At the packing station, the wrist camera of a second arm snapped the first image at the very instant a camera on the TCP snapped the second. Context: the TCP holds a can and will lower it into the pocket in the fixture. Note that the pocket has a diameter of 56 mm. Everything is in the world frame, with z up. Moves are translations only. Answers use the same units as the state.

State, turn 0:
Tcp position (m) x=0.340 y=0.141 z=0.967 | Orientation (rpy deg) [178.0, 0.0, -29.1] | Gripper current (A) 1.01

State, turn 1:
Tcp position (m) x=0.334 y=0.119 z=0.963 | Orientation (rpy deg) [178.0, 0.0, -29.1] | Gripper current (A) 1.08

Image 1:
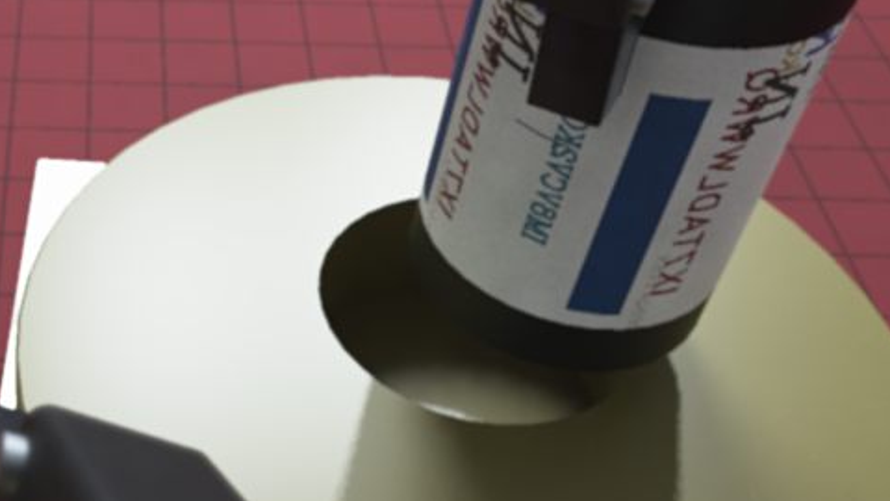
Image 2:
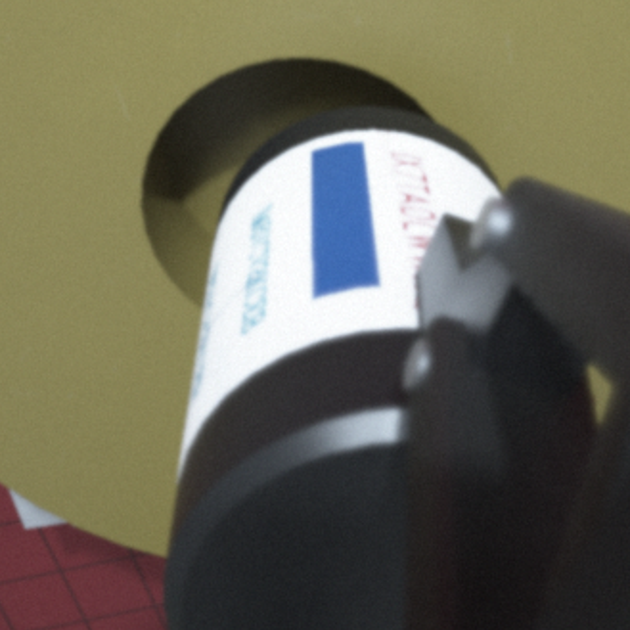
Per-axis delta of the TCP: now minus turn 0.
x=-0.006 y=-0.022 z=-0.004
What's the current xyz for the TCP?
x=0.334 y=0.119 z=0.963
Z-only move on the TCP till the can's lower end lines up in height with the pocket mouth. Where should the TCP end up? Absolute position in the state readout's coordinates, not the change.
x=0.334 y=0.119 z=0.953
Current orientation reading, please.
[178.0, 0.0, -29.1]
